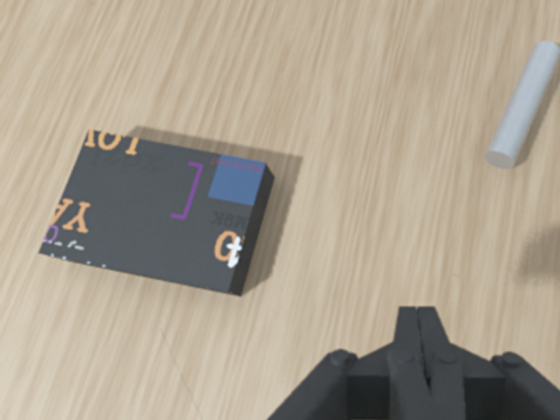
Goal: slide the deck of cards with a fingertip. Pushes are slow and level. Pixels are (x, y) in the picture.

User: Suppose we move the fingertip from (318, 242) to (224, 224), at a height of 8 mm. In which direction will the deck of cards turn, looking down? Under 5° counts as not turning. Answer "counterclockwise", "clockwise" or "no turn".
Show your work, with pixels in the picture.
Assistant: In the picture, it goes mostly left.
The center of mass is at (164, 212).
The push's line passes through the center of mass.
Pushing left, through the center of mass, slides it with almost no turn.
Answer: no turn
